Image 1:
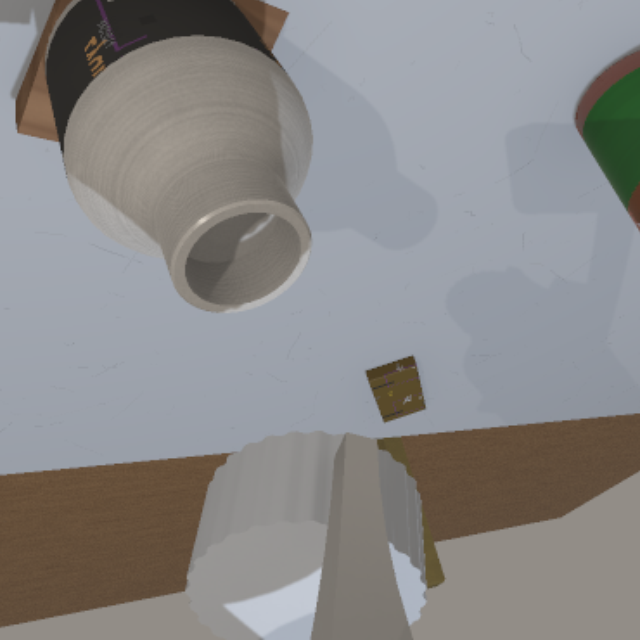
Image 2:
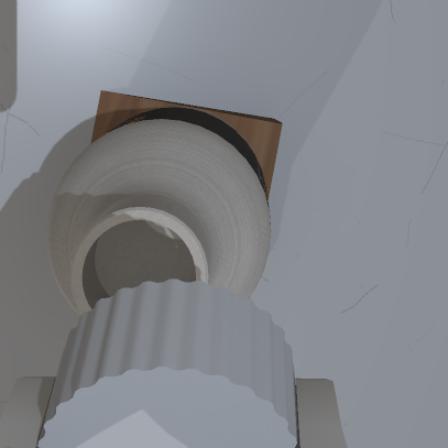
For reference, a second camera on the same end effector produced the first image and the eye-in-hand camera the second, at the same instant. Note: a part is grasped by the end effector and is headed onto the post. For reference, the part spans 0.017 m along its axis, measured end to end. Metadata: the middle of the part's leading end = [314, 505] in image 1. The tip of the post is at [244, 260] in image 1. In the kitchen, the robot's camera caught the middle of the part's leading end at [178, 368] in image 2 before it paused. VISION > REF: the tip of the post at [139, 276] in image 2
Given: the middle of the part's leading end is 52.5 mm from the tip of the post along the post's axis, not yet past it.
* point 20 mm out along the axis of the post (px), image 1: [273, 323]
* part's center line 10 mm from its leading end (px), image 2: [173, 421]
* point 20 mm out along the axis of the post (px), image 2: [126, 305]
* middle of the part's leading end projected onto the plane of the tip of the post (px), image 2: [197, 275]
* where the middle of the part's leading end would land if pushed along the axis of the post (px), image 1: [232, 306]

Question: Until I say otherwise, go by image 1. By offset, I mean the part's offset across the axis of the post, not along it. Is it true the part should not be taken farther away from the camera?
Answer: Yes

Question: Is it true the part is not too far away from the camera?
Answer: No

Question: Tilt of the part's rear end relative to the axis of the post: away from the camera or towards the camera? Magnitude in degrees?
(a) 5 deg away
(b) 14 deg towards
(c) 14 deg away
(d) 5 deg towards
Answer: b

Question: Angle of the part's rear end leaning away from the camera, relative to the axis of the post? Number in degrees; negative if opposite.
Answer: -14

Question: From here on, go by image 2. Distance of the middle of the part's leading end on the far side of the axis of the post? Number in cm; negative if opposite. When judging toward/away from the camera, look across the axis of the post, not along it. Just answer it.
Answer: -0.43

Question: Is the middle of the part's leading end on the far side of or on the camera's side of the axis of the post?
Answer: camera's side
